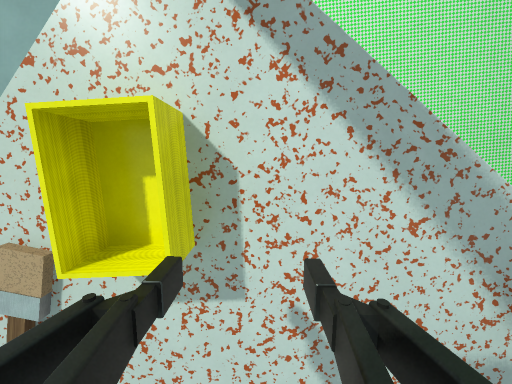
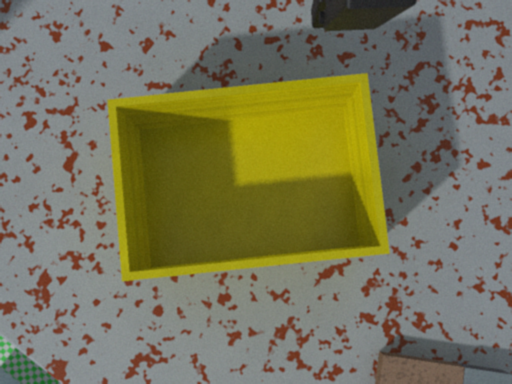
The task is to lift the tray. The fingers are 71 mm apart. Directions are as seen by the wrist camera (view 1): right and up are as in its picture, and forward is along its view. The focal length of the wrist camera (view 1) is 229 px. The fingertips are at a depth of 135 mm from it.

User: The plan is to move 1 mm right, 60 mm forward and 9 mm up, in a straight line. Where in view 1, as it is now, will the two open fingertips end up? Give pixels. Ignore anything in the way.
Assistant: [206, 236] and [290, 237]

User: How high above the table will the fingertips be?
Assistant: 33 mm

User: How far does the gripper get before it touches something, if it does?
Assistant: All the way
